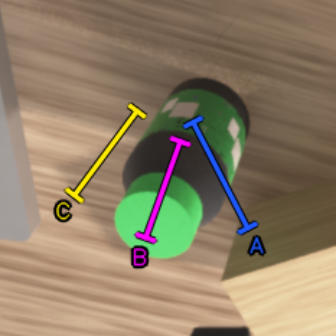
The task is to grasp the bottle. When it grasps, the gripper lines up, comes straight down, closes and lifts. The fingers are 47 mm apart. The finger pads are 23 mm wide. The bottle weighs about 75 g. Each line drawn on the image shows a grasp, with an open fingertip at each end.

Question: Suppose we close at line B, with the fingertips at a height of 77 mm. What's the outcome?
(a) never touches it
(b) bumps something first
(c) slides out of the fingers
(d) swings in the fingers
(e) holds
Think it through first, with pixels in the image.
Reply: Open fingertips: (145, 237) and (180, 141)
Way in: clear.
The fingers overlap it by 22 mm from their tips.
Width at the pads: 31 mm
Once gripped, the pads press on it about 25° from head-on.
Weight: about 75 g
Center of mass: (187, 159), 3 mm horizontally from the middle of where it's gripped
The pads can hold that.
Answer: e
